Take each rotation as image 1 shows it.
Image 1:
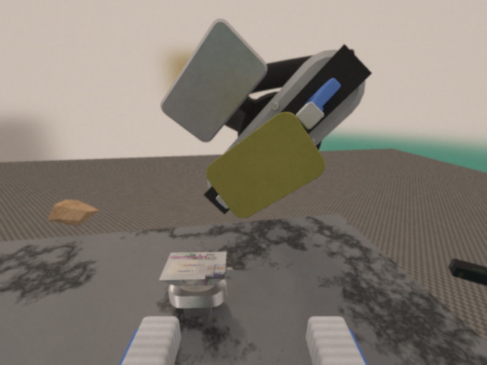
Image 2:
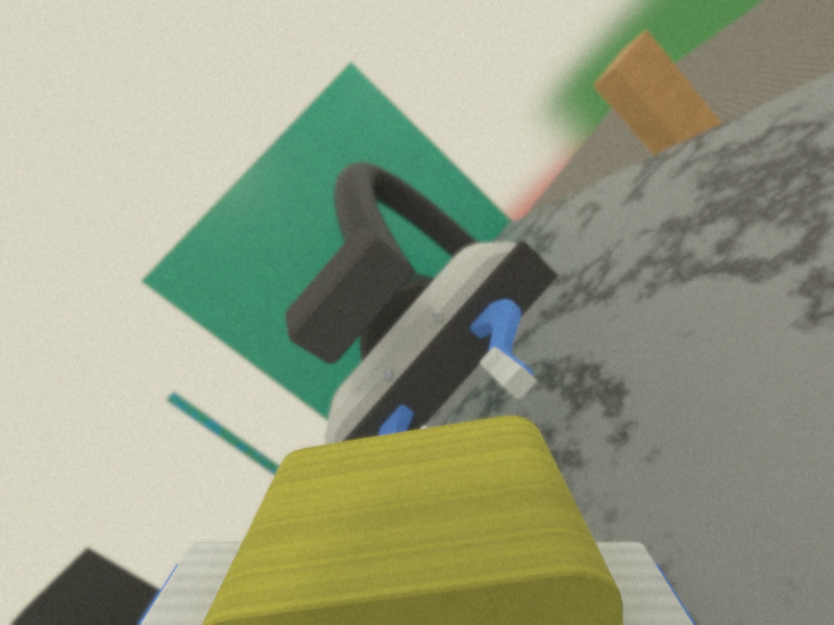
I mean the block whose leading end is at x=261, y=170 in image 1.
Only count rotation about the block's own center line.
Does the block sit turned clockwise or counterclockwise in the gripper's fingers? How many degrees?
clockwise, 11°
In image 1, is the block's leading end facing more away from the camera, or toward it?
toward
